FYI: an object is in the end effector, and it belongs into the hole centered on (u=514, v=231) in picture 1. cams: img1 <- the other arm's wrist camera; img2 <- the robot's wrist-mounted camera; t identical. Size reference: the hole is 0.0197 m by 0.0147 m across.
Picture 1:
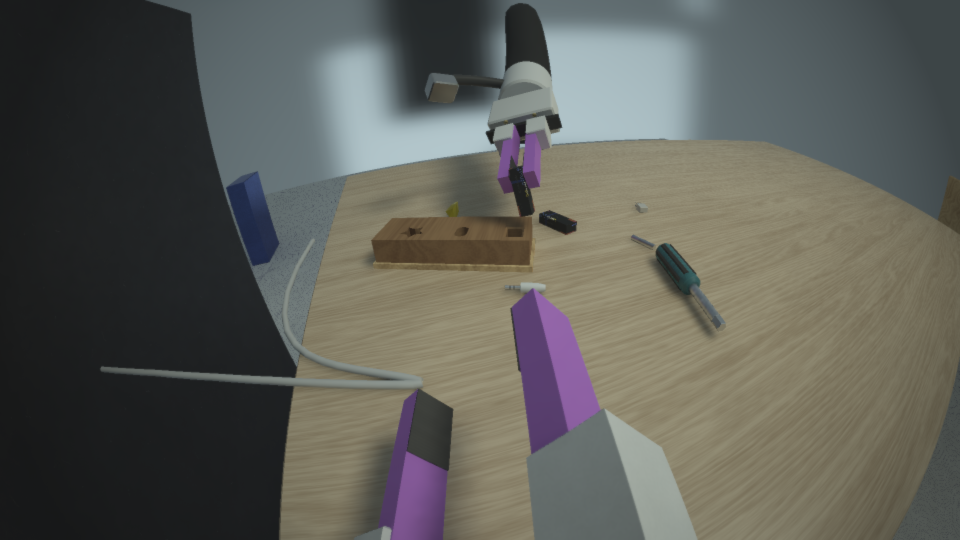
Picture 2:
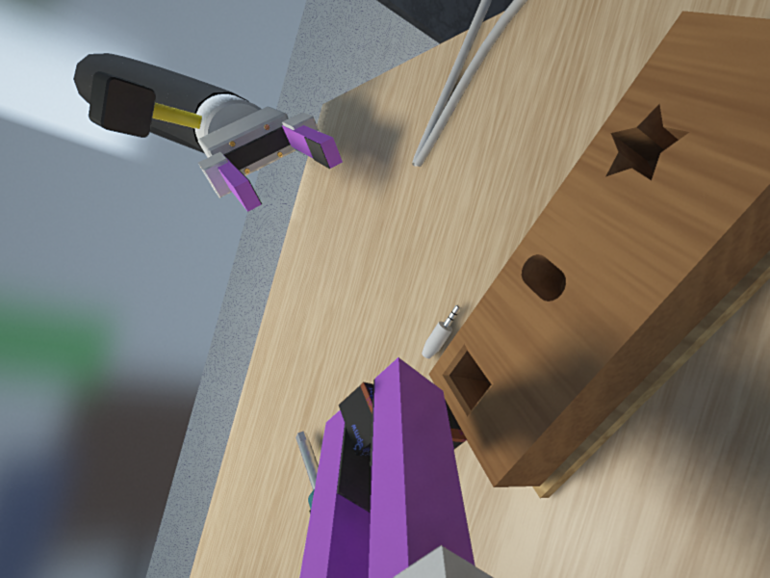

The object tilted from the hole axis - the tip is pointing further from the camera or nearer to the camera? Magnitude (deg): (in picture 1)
nearer, 10 degrees
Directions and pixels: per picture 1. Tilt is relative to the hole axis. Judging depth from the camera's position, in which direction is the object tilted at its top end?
Away from the camera's position
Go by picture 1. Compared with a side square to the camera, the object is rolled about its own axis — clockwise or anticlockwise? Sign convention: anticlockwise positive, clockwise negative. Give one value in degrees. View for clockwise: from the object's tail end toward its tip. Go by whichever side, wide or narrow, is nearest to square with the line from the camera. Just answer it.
-14
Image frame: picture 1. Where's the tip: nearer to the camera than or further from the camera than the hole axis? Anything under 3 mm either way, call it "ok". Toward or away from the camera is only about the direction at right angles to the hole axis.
further
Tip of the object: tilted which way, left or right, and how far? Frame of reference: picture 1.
11° to the right
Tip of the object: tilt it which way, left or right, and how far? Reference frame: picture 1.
11° to the left
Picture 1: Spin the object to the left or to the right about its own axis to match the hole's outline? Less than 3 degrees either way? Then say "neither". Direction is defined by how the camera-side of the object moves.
right
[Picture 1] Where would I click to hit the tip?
(527, 213)
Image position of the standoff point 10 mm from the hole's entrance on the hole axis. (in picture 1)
(513, 222)
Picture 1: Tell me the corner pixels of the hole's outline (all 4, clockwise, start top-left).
(507, 227), (522, 227), (521, 236), (505, 236)
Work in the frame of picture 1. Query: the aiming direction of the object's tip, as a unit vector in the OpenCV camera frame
[0.26, 0.91, 0.32]
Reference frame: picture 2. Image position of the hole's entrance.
(466, 379)
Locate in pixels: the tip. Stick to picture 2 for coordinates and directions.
(444, 428)
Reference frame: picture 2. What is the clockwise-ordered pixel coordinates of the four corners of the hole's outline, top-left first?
(464, 349), (488, 383), (467, 410), (445, 374)
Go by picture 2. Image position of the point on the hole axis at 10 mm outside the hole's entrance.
(447, 376)
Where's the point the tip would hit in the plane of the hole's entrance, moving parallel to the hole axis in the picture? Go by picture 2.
(467, 429)
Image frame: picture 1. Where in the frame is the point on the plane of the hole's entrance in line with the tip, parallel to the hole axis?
(527, 225)
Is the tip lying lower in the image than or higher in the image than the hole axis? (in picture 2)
lower
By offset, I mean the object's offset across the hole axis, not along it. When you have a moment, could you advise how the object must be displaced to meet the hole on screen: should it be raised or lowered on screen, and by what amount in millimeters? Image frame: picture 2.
Raised, 19 mm
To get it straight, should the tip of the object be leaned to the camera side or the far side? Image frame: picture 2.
Lean it 15° to the camera side.
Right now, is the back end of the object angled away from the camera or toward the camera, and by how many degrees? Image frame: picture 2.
Toward the camera, 15 degrees
